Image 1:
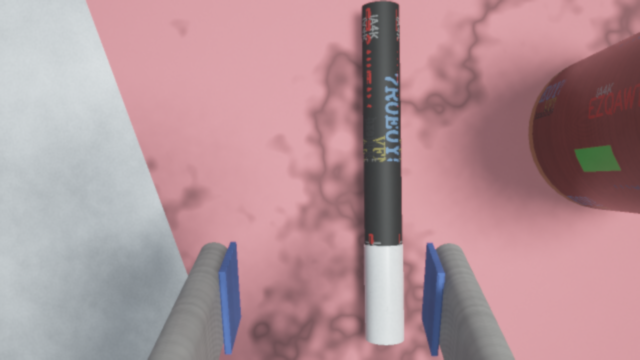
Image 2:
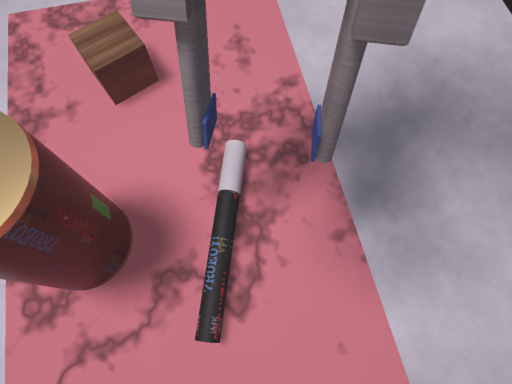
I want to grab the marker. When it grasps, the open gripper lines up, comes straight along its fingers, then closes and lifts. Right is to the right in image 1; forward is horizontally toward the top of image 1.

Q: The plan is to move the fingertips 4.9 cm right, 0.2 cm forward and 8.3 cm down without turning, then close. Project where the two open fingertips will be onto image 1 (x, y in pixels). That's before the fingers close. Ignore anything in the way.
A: (391, 240) and (509, 240)

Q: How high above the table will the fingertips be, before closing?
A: 1.1 cm

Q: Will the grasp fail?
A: Yes

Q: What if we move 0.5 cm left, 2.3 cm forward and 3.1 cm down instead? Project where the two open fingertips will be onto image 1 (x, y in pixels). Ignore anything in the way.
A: (240, 191) and (391, 192)

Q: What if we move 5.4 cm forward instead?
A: (239, 77) and (423, 77)

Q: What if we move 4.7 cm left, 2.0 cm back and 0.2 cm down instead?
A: (70, 351) and (249, 352)

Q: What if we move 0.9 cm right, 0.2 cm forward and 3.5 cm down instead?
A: (284, 256) and (433, 256)
